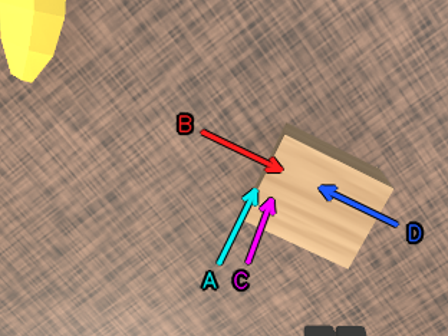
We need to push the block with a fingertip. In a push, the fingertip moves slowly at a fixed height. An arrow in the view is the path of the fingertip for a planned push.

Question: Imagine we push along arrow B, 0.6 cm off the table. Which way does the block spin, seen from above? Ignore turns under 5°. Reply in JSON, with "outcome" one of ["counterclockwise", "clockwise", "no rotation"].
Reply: {"outcome": "no rotation"}

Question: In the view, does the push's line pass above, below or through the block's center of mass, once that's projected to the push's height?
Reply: Through it

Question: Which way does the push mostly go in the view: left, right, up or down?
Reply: right
